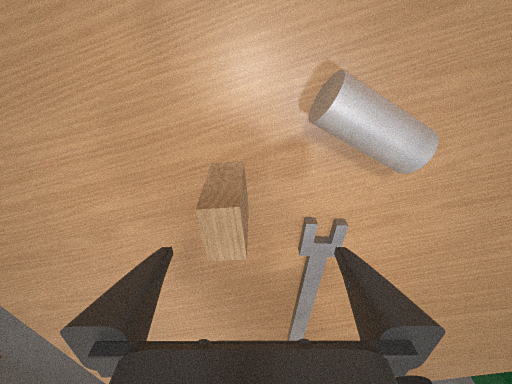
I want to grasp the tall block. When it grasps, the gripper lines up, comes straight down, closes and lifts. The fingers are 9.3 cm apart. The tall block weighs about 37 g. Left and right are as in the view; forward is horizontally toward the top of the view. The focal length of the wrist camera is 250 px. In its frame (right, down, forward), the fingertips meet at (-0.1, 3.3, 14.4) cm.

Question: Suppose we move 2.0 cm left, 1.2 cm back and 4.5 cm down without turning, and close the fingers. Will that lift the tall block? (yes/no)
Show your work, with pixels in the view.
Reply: Open fingertips: (165, 218) and (288, 218)
Their height above the table: 2.4 cm
Way in: clear.
The fingers overlap it by 3.6 cm from their tips.
Width at the pads: 2.4 cm
Once gripped, the pads press on it head-on.
Weight: about 37 g
Center of mass: (227, 207), 1.5 cm horizontally from the middle of where it's gripped
The pads can hold that.
Answer: yes

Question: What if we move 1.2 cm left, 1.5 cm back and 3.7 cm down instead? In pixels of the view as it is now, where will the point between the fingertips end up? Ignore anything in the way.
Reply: (237, 228)

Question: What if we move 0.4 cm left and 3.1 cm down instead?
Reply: (248, 216)
